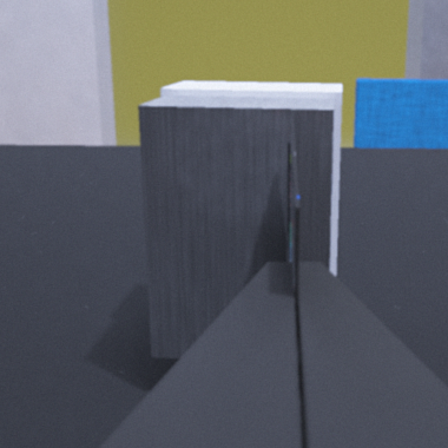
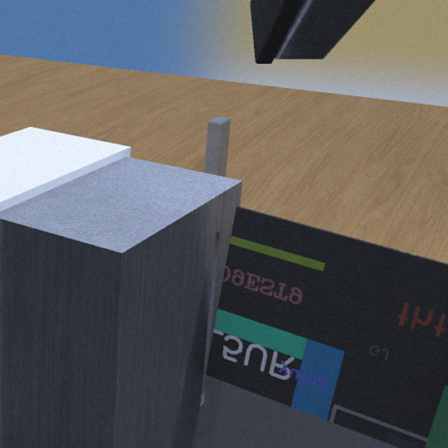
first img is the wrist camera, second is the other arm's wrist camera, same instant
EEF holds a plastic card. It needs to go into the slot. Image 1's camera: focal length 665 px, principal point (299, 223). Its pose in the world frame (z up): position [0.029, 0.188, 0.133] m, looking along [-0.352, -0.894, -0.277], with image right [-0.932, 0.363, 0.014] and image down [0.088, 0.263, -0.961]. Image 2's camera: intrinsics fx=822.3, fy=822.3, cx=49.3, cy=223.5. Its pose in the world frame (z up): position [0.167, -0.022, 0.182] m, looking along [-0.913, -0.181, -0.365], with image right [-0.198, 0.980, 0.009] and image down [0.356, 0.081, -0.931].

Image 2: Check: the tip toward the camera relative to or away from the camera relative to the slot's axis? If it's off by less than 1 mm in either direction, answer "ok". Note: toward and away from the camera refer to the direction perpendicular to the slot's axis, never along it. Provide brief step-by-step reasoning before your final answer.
Image 2: tip at (220, 294), slot at (209, 321)
Image 1: tip at (291, 198), slot at (290, 223)
Let g be the gap along the axis, d the offset away from image 2's camera, and s the offset downward in image 2
s ≈ -8.4 mm
In image 2 it looks 0.6 mm out along the axis: 0.93 g + 0.36 d + 0.01 s = 0.6
In image 1 it looks -1.9 mm across the axis (right is positive): 0.97 d - 0.25 s = -1.9
Solving: g = 2.3 mm, d = -4.1 mm
=> Toward
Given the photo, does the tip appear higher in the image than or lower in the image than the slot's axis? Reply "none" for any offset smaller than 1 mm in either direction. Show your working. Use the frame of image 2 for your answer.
Tip at (220, 294), slot at (209, 321)
Gap along the axis ≈ 2.3 mm
Pushed straight in, it lands at (213, 291)
Its miss has a component of 29.3 px up in the image
Scale that way ≈ 3.49 px/mm
Offset = 29.3 / 3.49 = 8.4 mm
=> Higher
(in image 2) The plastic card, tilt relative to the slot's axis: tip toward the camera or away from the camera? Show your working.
Tip at (220, 294)
50 mm back along its center line: (405, 354)
If it were straight, that would be at (404, 348)
The difference has a component of 3.7 px away from the camera
At about 0.66 px/mm, that's 3.7 / 0.66 = 5.6 mm
Its back end leans asin(5.6 / 50) = 6° that way, so its tip points toward the camera
=> Toward
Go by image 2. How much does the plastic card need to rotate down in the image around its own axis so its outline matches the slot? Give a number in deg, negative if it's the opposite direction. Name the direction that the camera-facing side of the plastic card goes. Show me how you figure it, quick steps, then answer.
Across its tip, its midline runs from (206, 370) to (235, 211)
Matched to the slot, that would run from (206, 370) to (235, 211)
So it's rolled about 0°
=> 0
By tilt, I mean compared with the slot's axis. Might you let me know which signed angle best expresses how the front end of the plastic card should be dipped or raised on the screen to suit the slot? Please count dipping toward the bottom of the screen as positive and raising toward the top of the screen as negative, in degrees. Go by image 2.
+2°
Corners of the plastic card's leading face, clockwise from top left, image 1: (290, 123), (293, 123), (292, 267), (289, 267)
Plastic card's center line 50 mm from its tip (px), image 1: (293, 258)
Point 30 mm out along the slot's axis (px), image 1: (283, 250)
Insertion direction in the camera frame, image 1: [0.06, -0.28, 0.96]
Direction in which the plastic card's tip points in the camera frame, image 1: [-0.02, -0.35, 0.94]
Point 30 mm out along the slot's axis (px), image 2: (311, 353)
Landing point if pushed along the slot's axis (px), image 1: (291, 197)
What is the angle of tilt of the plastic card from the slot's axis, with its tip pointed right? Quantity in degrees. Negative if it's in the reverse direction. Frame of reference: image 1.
-6
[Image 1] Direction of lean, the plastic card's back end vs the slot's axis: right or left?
Right
